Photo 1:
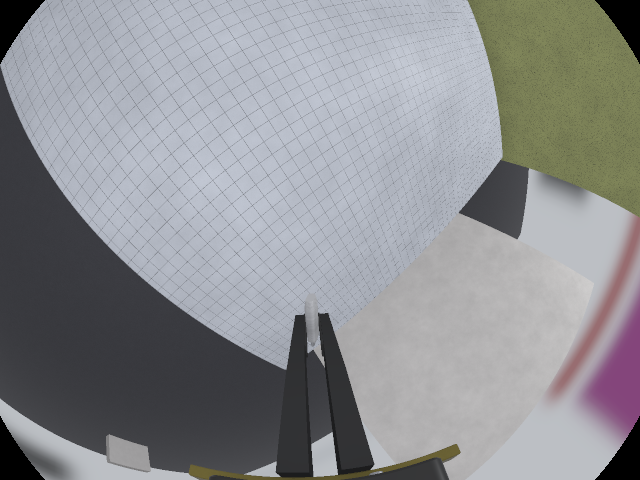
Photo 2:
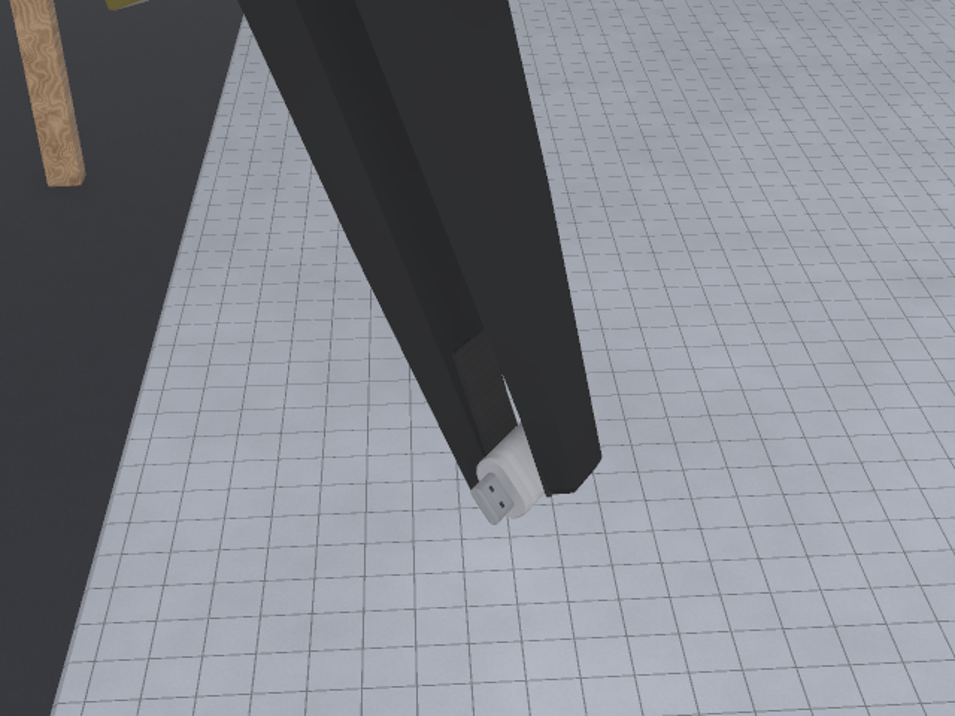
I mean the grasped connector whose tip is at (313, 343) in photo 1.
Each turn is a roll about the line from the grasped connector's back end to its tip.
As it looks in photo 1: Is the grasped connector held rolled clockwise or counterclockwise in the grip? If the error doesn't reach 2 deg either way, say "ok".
clockwise
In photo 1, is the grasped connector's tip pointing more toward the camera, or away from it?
away
